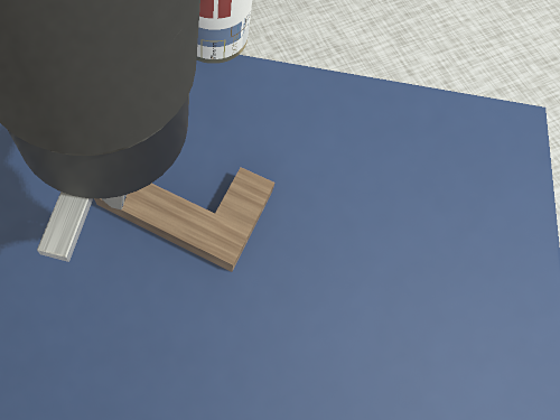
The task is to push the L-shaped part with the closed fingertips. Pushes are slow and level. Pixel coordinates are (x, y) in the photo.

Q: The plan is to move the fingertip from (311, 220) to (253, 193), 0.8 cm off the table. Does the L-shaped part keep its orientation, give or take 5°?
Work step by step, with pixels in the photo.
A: In the photo, it goes mostly left.
The center of mass is at (191, 213).
The push's line passes above the center of mass.
Pushing left, above the center of mass, turns it counterclockwise.
Answer: No.
